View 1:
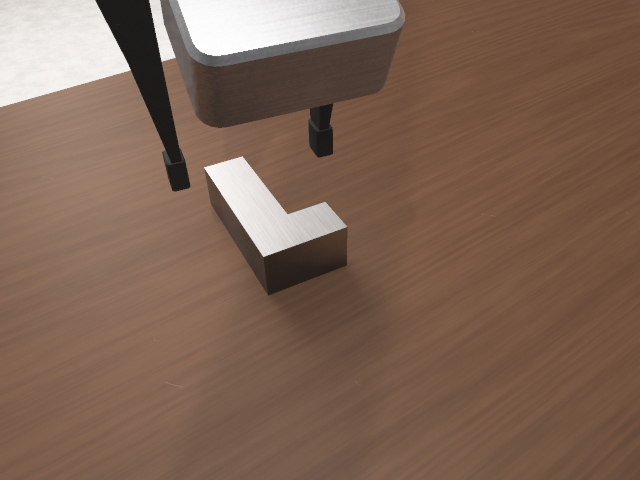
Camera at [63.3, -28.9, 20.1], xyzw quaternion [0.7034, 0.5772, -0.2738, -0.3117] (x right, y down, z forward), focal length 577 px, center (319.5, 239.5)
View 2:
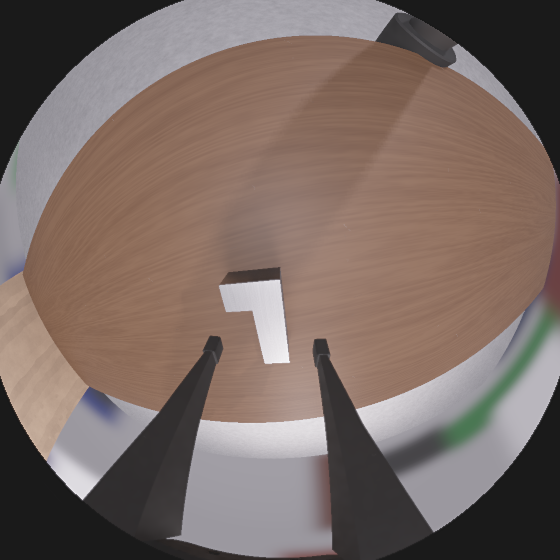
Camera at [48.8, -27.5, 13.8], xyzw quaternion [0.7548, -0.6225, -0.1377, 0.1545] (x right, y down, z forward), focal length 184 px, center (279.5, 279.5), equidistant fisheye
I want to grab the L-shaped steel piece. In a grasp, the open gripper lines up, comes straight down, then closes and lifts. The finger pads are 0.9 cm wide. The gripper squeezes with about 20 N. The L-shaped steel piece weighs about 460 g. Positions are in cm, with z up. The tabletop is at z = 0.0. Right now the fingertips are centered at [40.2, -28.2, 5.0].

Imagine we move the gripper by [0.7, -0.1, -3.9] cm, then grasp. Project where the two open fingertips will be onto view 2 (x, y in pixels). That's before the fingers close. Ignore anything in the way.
[236, 304] and [310, 305]

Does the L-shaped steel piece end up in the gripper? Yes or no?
No

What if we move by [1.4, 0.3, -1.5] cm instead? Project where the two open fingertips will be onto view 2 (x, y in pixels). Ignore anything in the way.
[223, 312] and [311, 314]

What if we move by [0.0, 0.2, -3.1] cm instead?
[230, 316] and [305, 317]
